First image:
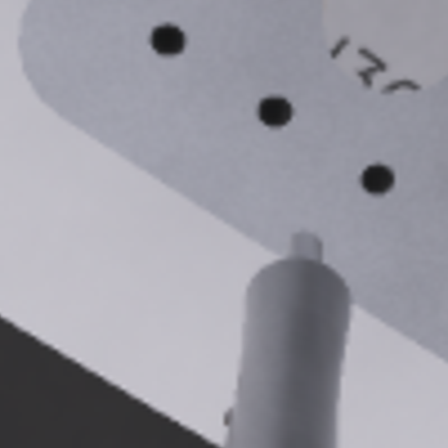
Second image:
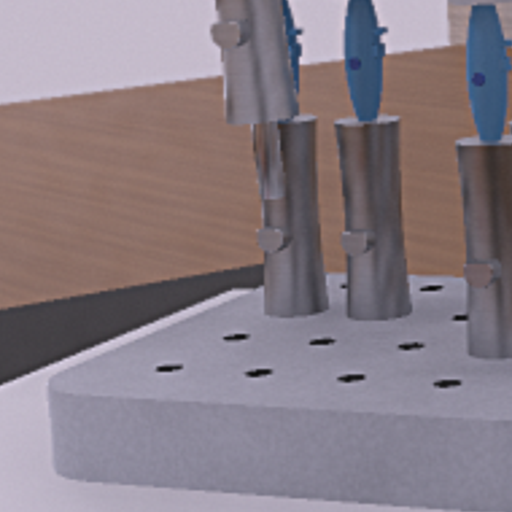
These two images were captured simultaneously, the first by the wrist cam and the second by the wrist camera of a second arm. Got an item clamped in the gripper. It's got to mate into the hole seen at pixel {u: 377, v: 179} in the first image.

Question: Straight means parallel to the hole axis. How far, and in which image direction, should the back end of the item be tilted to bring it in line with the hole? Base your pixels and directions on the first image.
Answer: 3° to the right
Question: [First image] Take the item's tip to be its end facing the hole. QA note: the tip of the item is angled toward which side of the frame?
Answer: Right
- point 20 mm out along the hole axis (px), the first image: [385, 273]
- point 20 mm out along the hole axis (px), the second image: [341, 230]
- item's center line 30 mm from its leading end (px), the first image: [283, 430]
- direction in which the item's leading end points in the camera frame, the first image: [0.07, -0.38, 0.92]
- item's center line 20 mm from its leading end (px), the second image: [254, 48]
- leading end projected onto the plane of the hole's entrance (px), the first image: [304, 134]
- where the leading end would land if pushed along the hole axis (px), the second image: [285, 375]
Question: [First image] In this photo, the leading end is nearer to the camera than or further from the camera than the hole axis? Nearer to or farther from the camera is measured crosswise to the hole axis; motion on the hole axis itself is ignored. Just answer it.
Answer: nearer
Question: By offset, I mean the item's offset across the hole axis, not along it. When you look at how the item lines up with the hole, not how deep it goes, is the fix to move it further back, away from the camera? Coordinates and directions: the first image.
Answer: Yes
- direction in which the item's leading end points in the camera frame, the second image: [0.10, 0.99, 0.12]
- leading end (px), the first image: [304, 246]
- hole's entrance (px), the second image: [351, 378]
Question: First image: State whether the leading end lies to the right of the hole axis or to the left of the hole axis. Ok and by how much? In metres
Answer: left, 0.008 m
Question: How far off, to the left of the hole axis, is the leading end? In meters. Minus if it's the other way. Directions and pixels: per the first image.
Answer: +0.008
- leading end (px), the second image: [273, 197]
